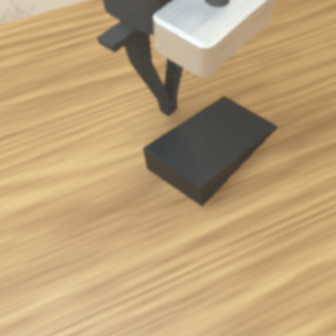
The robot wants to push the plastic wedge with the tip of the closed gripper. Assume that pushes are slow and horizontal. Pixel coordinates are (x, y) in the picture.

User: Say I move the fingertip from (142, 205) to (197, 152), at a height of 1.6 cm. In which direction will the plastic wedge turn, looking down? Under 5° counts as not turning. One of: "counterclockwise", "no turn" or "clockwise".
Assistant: no turn
